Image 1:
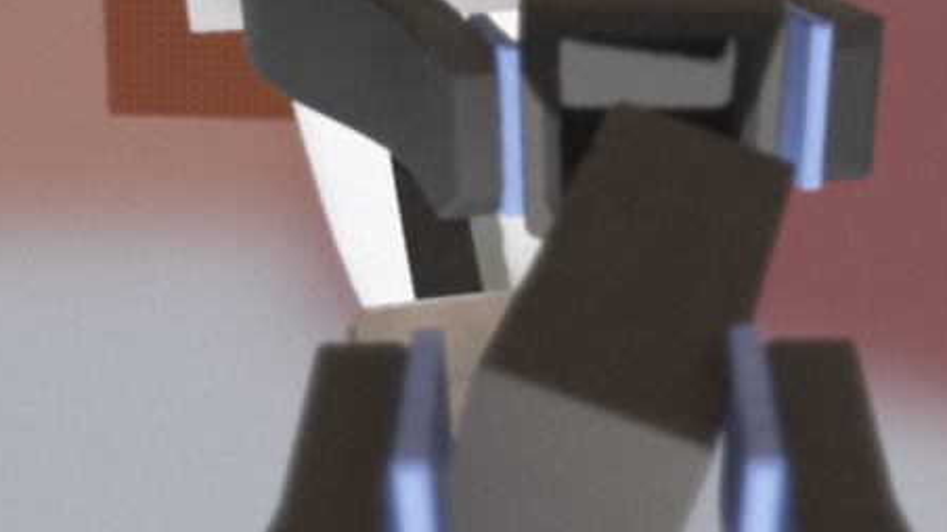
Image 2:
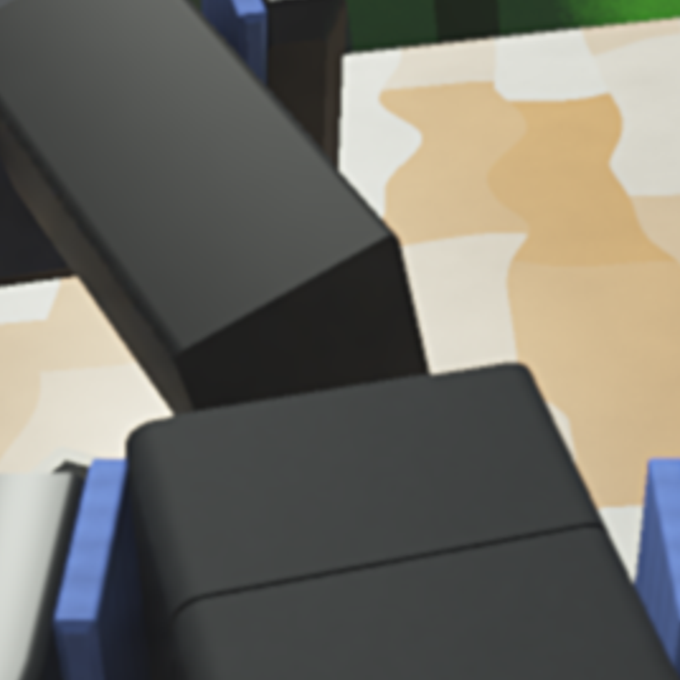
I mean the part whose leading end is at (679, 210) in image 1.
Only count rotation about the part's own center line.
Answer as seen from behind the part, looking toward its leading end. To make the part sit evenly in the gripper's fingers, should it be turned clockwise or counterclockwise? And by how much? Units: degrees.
counterclockwise, 15°
